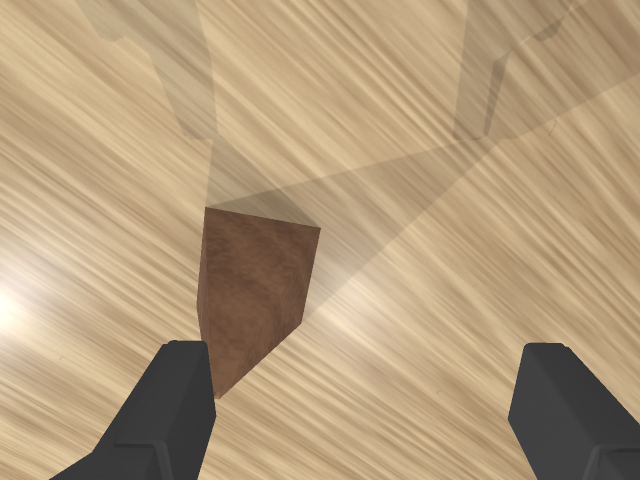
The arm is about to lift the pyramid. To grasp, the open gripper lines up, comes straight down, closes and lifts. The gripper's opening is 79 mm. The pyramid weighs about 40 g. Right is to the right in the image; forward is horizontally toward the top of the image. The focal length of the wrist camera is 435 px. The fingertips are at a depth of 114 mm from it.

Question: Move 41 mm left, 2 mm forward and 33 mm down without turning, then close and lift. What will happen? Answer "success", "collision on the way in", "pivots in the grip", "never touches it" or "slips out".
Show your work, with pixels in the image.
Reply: Open fingertips: (114, 304) and (351, 305)
Their height above the table: 49 mm
Way in: clear.
The fingers overlap it by 29 mm from their tips.
Width at the pads: 21 mm
Once gripped, the pads press on it about 20° from head-on.
Weight: about 40 g
Center of mass: (248, 291), 5 mm horizontally from the middle of where it's gripped
The pads can hold that.
Answer: success

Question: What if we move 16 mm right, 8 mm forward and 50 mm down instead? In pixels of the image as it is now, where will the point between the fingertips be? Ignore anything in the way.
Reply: (397, 268)

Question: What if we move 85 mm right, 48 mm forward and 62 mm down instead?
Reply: (599, 150)

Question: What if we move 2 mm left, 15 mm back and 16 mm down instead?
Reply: (351, 383)

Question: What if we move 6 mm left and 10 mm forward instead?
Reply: (340, 350)

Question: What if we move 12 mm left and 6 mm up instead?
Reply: (317, 398)

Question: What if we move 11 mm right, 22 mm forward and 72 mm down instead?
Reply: (379, 211)

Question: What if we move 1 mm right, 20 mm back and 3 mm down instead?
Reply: (363, 429)

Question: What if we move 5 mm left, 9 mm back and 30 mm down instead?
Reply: (340, 339)
